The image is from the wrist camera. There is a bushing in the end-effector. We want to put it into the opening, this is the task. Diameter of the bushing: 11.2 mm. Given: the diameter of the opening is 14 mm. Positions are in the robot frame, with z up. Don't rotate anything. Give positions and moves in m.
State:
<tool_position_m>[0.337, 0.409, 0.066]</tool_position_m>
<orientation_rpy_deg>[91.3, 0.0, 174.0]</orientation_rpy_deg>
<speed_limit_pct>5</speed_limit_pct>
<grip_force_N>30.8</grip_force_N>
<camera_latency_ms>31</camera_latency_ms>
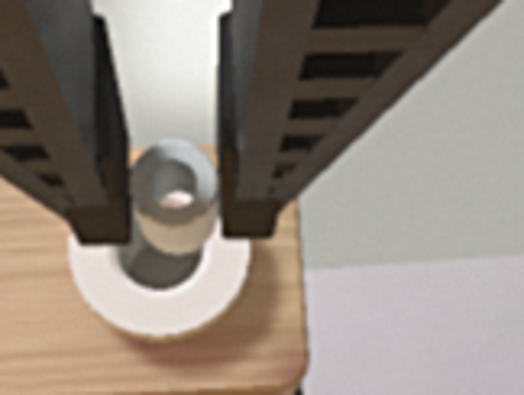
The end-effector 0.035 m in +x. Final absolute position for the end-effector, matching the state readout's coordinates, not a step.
[0.372, 0.409, 0.066]
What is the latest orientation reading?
[91.3, 0.0, 174.0]
